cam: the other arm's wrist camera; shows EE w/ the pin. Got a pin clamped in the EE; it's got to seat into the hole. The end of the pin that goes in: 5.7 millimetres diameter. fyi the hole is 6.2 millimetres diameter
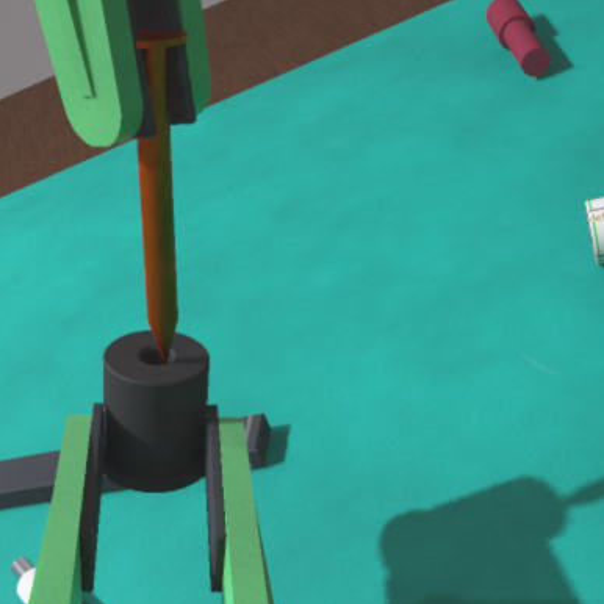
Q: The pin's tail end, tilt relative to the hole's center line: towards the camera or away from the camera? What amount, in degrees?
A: 3° away
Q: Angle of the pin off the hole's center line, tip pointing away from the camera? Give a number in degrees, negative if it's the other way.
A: -3
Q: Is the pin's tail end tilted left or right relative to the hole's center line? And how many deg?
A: 4° left
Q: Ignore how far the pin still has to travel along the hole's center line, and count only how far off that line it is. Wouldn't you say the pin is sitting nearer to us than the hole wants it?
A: Yes
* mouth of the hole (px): [156, 355]
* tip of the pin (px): [165, 360]
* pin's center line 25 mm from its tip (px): [158, 235]
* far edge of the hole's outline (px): [156, 346]
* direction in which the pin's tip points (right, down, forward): [0.02, 0.87, 0.49]
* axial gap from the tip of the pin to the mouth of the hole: 0.2 mm
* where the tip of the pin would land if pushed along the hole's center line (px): [165, 361]
